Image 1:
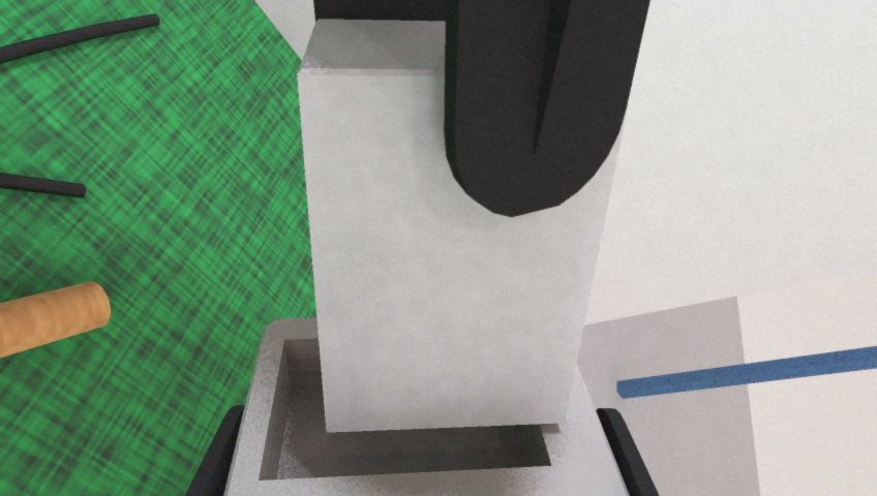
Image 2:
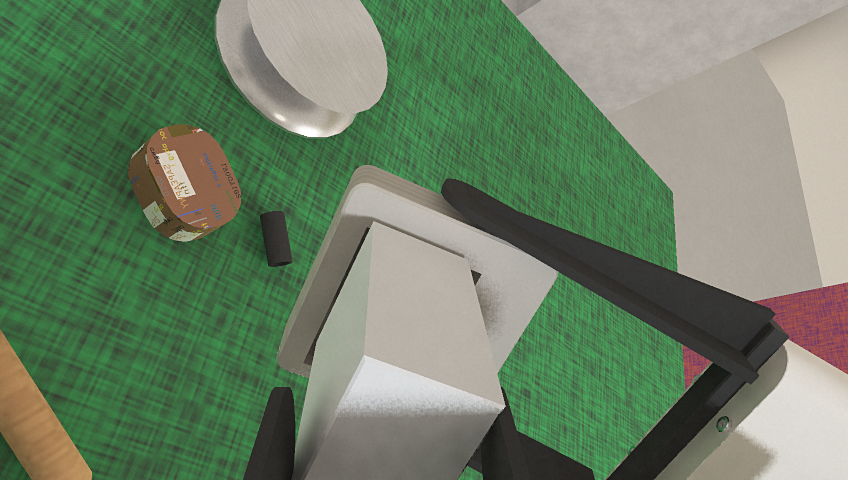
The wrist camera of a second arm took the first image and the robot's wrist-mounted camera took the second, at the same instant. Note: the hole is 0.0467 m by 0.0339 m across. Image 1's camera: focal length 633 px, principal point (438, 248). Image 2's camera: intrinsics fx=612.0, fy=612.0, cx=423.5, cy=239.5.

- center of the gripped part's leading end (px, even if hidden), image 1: (440, 373)
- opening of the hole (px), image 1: (403, 395)
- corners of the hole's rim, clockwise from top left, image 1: (284, 339), (513, 332), (551, 465), (258, 480)
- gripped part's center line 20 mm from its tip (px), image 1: (444, 285)
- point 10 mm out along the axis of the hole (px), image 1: (403, 354)
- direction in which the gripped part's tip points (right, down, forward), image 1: [-0.04, 0.85, 0.52]
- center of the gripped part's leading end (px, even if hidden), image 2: (390, 300)
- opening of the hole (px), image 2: (390, 319)
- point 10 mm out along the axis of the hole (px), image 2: (389, 339)
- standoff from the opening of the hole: 2 mm
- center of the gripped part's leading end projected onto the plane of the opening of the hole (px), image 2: (390, 296)
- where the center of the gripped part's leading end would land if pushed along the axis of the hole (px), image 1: (439, 383)
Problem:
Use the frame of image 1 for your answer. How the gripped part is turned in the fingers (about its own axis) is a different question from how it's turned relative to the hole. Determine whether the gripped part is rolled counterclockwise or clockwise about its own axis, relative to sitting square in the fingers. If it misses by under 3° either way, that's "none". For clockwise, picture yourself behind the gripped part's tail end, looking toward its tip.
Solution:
clockwise
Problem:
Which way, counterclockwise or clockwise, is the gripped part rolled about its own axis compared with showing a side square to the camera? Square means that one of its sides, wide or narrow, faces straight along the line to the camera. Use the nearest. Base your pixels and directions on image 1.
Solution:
counterclockwise
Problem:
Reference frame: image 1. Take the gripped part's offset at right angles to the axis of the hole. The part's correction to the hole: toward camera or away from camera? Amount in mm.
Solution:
Toward camera, 3 mm.
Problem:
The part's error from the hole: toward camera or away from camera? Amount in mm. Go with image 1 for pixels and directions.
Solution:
Away from camera, 3 mm.
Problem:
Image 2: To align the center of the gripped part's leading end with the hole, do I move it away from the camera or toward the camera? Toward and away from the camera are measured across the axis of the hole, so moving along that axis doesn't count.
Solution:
away
